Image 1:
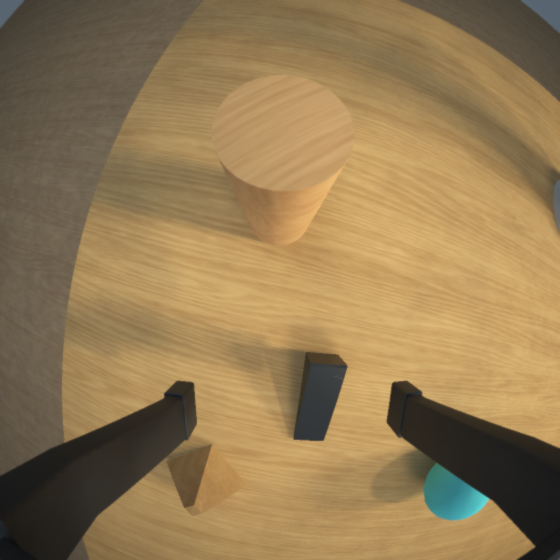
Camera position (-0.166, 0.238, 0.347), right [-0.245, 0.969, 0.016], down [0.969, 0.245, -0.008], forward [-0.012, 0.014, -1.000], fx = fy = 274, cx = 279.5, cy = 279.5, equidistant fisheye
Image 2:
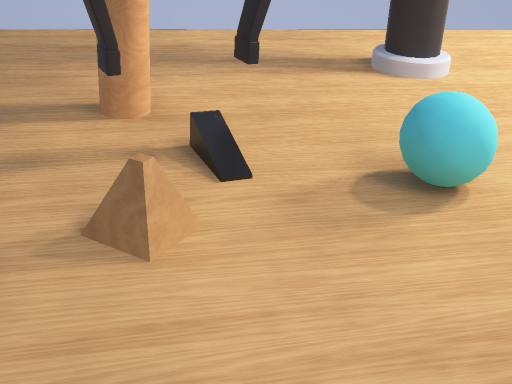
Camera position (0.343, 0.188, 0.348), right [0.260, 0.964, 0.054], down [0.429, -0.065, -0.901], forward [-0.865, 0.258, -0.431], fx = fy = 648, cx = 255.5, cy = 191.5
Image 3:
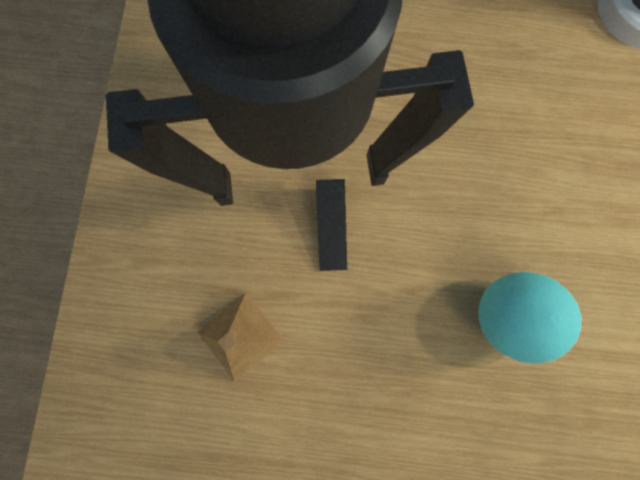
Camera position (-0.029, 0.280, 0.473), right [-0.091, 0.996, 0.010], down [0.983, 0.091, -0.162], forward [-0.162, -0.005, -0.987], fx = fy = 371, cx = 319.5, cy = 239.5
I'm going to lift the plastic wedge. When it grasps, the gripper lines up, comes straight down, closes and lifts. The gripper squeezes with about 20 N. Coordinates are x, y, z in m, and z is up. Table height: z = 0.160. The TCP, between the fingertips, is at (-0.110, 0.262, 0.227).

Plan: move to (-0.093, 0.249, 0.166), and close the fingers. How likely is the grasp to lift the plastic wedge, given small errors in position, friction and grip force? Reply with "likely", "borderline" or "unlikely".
unlikely

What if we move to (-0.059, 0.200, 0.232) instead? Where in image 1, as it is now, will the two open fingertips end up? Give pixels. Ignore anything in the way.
(87, 441) and (244, 470)

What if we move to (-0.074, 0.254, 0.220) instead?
(176, 446) and (347, 452)
